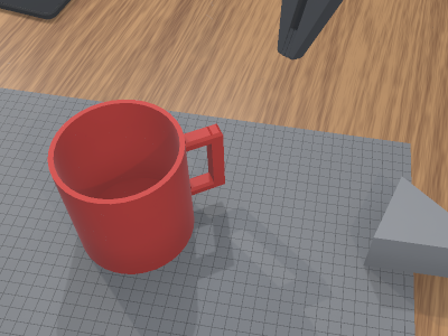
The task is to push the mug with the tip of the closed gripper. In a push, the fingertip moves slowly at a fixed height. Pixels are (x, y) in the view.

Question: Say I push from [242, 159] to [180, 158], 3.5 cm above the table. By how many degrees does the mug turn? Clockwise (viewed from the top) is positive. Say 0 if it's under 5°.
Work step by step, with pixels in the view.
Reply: In the view, it goes mostly left.
The center of mass is at [138, 191].
The push's line passes above the center of mass.
Pushing left, above the center of mass, turns it counterclockwise.
Answer: -17
